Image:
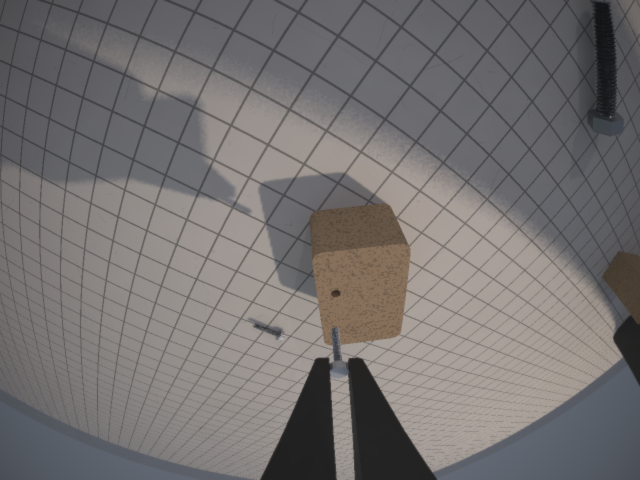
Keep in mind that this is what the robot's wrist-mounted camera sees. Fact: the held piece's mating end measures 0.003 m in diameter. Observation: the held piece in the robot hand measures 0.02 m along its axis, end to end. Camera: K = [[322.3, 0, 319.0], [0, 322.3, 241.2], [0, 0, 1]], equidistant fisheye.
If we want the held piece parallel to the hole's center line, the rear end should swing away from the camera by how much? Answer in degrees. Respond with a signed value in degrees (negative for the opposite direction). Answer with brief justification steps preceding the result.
If it were straight, the held piece would be seen about 52° from end-on
It's seen about 49° from end-on
Its rear end leans 52 - 49 = 3° toward the camera, so its tip points away from the camera
Answer: 3
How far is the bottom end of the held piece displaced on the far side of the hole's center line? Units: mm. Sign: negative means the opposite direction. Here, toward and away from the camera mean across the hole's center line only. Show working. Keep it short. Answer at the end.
Tip at [335, 329], hole at [335, 293]
Gap along the axis ≈ 18.5 mm
Pushed straight in, it lands at [331, 295]
Its miss has a component of 1.2 px away from the camera
Scale that way ≈ 1.62 px/mm
Offset = 1.2 / 1.62 = 0.7 mm
Answer: 0.7
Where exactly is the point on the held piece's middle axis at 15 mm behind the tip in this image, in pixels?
[337, 360]
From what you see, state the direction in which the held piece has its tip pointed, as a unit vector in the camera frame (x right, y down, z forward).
[-0.03, -0.54, 0.84]
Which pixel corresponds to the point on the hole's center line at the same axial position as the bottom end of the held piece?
[340, 327]
